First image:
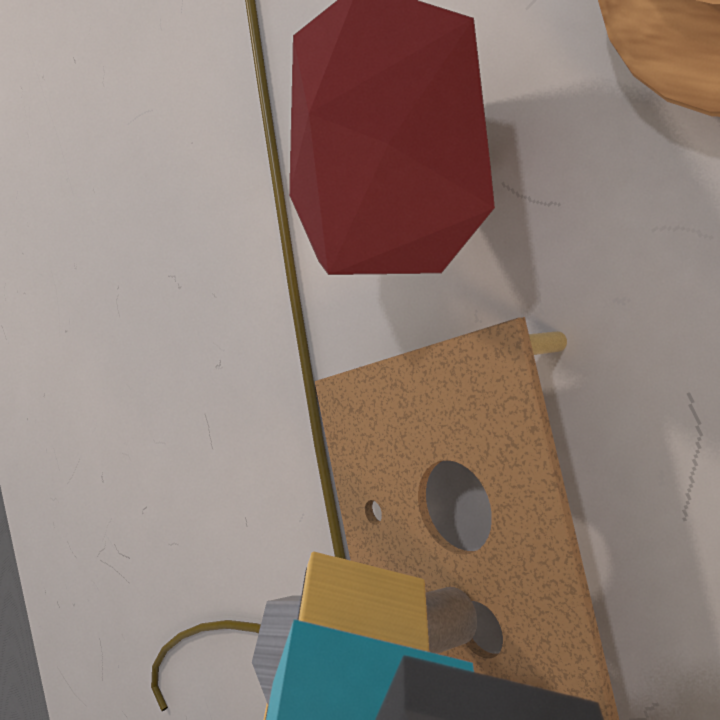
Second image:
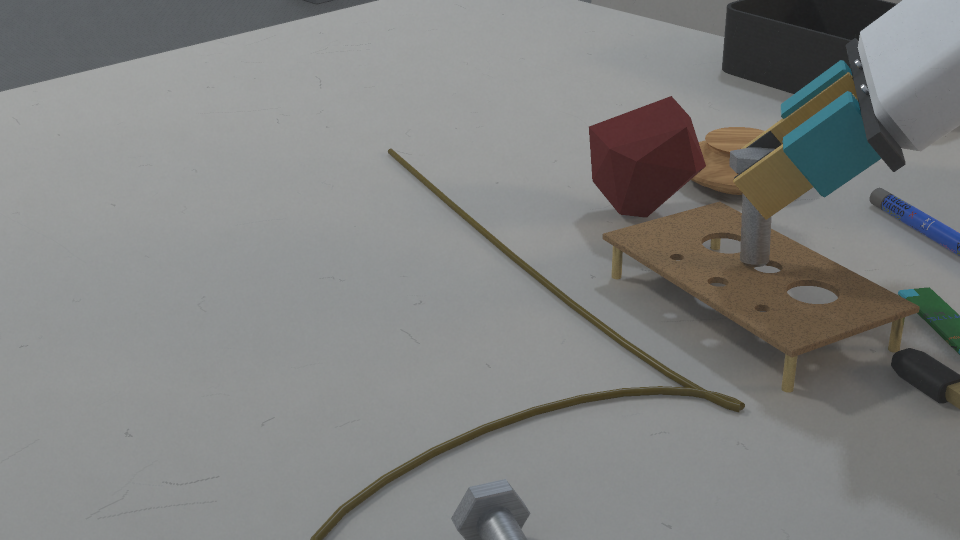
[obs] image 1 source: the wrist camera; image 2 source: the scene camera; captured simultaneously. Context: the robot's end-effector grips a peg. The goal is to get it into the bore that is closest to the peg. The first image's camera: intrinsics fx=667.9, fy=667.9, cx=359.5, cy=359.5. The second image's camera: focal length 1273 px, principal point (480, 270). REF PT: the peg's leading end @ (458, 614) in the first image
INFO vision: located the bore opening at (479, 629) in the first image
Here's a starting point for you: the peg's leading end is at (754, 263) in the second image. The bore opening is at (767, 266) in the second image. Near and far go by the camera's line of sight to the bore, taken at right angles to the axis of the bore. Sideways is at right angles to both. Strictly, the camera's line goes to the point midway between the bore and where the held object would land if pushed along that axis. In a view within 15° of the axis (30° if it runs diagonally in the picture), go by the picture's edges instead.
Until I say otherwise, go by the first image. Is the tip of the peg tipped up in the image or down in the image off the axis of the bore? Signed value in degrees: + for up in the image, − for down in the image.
-6

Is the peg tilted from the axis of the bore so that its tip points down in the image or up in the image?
down
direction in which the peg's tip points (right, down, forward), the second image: [0.02, 0.95, 0.30]
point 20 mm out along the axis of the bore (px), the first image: (422, 662)
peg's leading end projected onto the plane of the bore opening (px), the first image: (461, 612)
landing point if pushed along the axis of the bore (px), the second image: (754, 265)

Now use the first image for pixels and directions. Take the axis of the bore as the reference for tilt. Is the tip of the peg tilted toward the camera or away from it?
away

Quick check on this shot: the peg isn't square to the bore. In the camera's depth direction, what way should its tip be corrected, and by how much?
Toward the camera, 7°
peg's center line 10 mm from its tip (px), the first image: (432, 622)
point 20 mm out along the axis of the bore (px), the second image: (771, 226)
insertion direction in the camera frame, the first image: [0.74, -0.08, 0.67]
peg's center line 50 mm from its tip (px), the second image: (759, 156)

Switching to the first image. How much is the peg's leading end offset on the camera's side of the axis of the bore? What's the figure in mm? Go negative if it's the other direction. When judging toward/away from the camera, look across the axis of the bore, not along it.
-3

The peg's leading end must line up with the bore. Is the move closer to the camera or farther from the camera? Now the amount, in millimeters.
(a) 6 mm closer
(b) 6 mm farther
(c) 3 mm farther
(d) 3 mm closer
d
